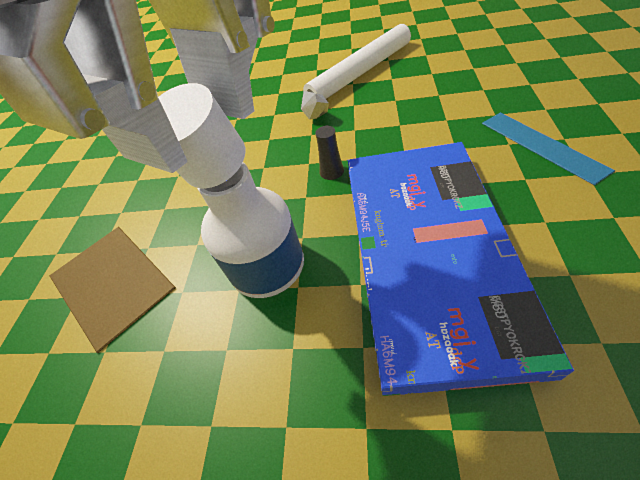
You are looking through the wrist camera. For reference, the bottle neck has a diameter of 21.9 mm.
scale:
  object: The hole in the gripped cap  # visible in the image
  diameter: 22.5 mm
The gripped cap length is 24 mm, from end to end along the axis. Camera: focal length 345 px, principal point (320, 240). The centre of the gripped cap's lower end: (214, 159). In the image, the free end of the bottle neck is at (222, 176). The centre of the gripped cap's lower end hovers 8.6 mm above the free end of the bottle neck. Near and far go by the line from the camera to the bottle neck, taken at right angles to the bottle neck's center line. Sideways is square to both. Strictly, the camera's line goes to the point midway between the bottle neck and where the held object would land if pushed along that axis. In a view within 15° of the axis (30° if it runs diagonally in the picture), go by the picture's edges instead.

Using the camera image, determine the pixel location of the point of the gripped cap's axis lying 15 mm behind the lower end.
(191, 132)
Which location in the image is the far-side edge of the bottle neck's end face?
(215, 162)
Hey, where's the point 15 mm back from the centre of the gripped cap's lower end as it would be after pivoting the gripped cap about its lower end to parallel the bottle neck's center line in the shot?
(197, 126)
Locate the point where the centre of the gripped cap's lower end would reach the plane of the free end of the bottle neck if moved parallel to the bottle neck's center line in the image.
(222, 176)
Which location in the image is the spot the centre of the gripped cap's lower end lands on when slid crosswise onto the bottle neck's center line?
(213, 159)
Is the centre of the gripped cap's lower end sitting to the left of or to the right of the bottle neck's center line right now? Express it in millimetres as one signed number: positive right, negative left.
0.0
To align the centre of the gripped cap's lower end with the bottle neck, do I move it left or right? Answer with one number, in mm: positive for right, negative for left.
0.0
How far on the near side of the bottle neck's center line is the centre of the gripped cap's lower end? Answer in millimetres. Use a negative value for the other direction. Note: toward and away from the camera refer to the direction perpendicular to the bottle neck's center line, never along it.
0.1
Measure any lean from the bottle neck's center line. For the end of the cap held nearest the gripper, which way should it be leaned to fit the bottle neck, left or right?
right
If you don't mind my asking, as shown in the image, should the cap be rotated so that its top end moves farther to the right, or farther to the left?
Its top end should move 10° farther to the right.
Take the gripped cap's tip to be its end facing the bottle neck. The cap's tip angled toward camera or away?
away
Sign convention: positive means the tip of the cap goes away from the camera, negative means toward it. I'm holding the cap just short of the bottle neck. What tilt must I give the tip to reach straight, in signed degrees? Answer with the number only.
-7
